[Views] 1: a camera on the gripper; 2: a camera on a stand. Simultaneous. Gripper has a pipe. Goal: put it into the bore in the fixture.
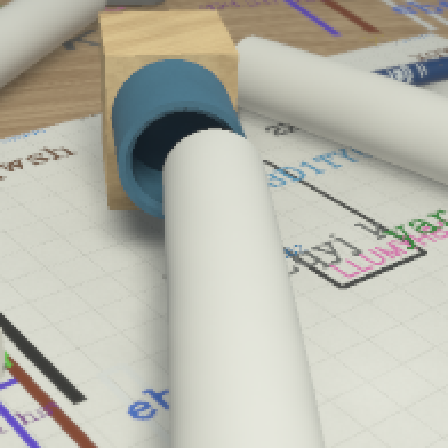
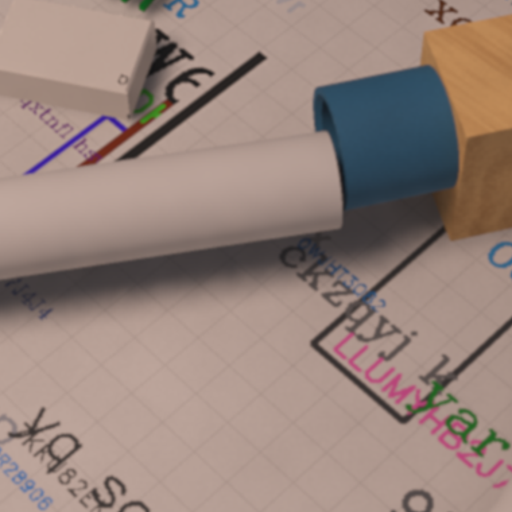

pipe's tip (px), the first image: (213,176)
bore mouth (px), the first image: (184,162)
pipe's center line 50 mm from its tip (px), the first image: (232,322)
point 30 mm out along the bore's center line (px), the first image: (204,239)
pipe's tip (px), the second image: (332,179)
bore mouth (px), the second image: (329,149)
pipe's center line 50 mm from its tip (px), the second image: (89,215)
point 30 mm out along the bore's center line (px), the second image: (187,178)
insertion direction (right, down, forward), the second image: [0.97, -0.21, 0.14]
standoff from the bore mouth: 0.1 cm
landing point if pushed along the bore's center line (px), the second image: (336,178)
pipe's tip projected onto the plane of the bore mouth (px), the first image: (213,174)
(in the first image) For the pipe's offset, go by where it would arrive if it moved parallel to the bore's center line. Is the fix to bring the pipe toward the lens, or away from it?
Toward the lens, 4 mm.
